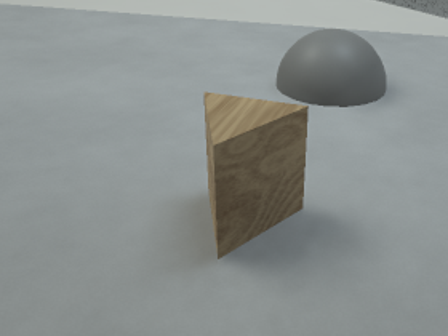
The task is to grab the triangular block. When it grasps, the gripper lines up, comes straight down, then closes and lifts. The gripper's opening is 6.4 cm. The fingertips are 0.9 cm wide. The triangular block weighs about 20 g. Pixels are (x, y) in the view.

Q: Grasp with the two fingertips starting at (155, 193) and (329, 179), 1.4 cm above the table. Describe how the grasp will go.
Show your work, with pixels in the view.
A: Way in: clear.
The fingers overlap it by 2.9 cm from their tips.
Width at the pads: 3.4 cm
Once gripped, the pads press on it head-on.
Weight: about 20 g
Center of mass: (243, 167), 0.7 cm horizontally from the middle of where it's gripped
The pads can hold that.
Answer: It's held firmly, and lifts cleanly.
